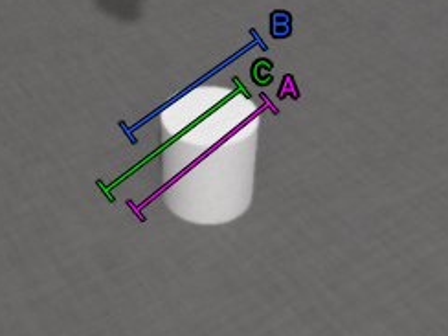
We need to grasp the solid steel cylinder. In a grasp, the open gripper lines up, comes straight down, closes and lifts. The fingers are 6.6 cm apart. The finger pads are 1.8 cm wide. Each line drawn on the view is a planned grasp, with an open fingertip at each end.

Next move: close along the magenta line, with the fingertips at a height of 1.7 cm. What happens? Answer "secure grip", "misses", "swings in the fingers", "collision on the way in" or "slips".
secure grip
